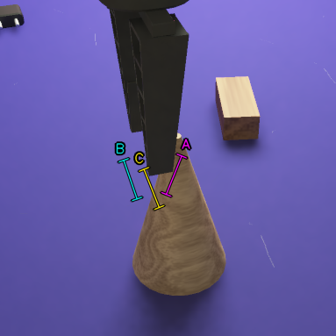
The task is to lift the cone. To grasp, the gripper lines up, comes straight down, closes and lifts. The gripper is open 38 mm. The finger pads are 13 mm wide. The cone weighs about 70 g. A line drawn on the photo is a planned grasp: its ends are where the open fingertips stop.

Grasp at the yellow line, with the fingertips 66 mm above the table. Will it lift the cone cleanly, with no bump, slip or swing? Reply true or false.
false
